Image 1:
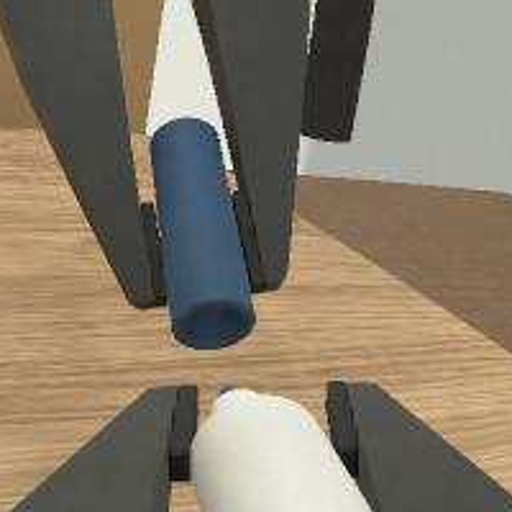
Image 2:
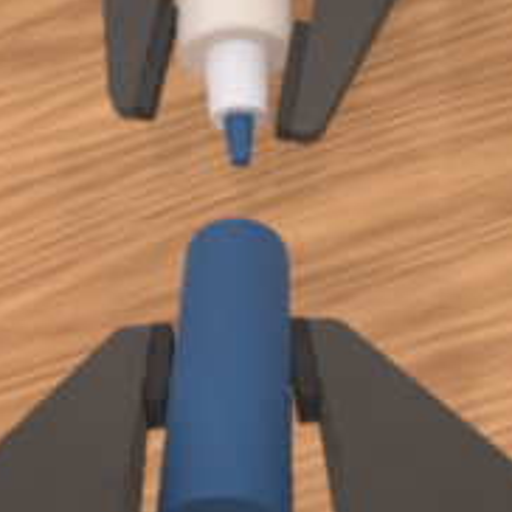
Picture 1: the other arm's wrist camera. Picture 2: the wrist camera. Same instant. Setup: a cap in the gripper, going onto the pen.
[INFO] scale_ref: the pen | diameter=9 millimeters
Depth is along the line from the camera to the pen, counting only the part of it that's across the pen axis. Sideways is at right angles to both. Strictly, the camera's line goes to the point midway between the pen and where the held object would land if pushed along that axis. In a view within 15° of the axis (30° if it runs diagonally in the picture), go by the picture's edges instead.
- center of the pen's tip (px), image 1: (228, 394)
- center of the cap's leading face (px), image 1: (214, 327)
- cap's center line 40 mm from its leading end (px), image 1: (185, 150)
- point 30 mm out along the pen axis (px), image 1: (194, 318)
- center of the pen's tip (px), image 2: (240, 163)
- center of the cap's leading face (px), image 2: (237, 258)
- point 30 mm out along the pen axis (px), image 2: (250, 381)
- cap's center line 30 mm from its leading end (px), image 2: (228, 442)
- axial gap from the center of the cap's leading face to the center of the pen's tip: 15.0 mm
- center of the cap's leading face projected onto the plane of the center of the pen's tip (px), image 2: (232, 150)
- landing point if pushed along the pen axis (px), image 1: (233, 366)

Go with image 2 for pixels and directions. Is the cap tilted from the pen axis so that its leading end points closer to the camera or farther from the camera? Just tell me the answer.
farther

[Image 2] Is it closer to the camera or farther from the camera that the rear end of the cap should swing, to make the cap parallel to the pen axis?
farther

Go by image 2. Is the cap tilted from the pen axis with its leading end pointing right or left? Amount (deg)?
right, 3 deg

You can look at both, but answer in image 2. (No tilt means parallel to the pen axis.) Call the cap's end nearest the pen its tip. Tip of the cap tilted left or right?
Right

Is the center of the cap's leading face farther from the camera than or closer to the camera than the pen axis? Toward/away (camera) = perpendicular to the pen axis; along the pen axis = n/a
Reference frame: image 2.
closer

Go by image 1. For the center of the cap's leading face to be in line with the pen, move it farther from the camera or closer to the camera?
farther

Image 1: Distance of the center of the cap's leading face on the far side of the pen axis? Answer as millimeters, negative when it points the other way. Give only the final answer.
-3.5
